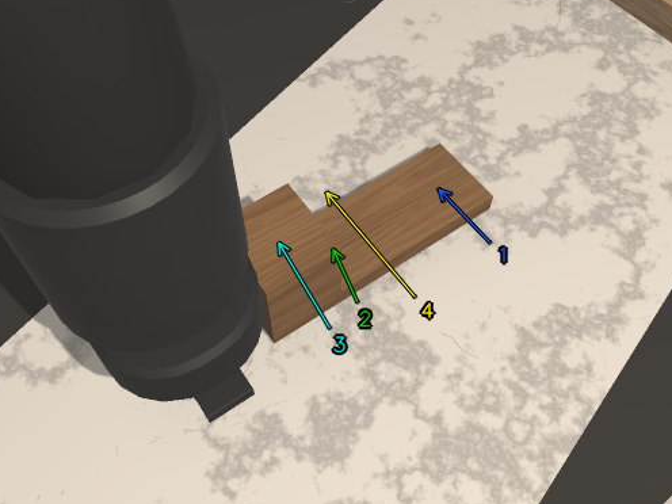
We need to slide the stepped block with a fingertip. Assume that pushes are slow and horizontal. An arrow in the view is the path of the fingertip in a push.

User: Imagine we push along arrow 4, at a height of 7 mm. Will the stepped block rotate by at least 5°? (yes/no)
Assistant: yes
